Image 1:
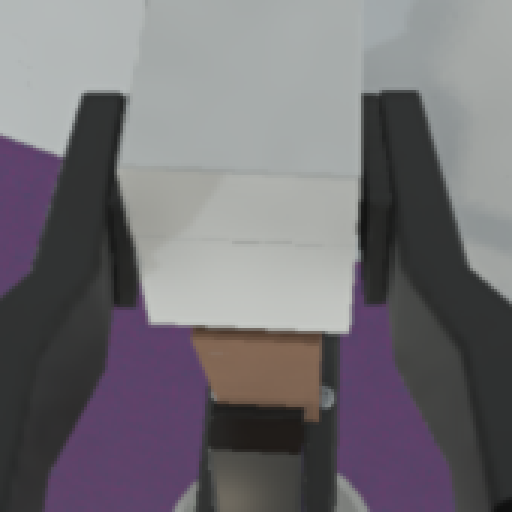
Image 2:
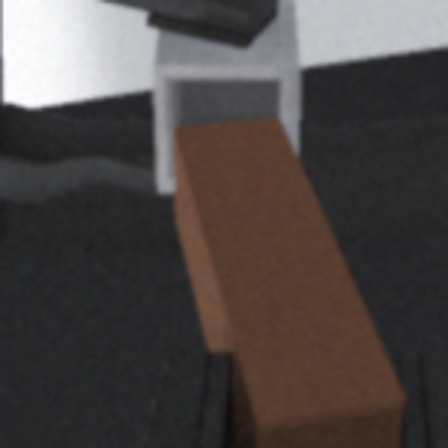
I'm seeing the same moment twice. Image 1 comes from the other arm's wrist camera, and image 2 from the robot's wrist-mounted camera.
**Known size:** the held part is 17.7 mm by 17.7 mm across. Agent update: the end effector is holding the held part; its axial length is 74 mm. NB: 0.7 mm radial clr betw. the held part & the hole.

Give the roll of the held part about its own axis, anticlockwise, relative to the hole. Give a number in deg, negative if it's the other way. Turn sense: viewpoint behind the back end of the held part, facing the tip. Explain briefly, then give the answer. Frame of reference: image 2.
Across its tip, its midline runs from (177, 171) to (274, 161)
Matched to the hole, that would run from (177, 171) to (274, 161)
So it's rolled about 0°
So: 0
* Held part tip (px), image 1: (259, 272)
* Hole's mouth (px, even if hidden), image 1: (256, 232)
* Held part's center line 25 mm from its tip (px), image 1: (265, 311)
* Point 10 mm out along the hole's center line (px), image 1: (258, 264)
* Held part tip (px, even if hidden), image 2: (226, 166)
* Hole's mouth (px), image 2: (227, 130)
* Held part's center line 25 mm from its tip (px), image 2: (254, 247)
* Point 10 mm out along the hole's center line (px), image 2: (226, 158)
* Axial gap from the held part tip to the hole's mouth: 12.8 mm
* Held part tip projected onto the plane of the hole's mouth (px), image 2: (227, 130)
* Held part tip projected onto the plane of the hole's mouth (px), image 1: (256, 232)
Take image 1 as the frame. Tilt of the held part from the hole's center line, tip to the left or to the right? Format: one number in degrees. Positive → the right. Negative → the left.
-1
